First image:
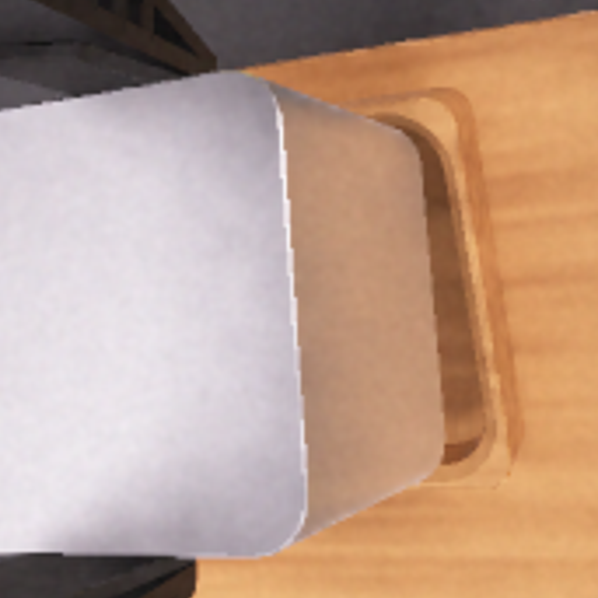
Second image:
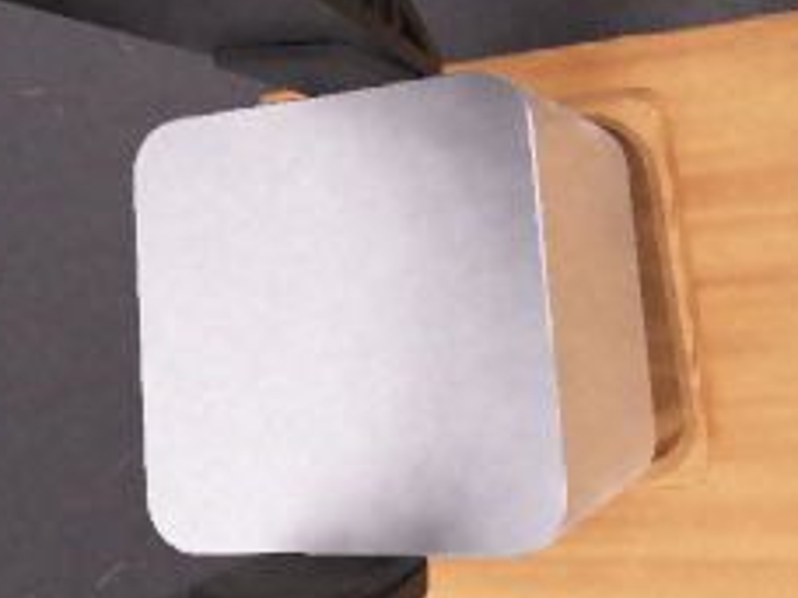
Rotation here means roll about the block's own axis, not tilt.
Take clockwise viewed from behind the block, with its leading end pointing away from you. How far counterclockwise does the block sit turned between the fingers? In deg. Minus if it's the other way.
+7
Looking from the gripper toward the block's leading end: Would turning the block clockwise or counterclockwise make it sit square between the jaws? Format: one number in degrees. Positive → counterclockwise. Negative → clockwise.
-7
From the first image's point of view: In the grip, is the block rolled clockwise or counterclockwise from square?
Counterclockwise
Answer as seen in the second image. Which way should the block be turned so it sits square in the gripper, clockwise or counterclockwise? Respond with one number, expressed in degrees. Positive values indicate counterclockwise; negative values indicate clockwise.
-7
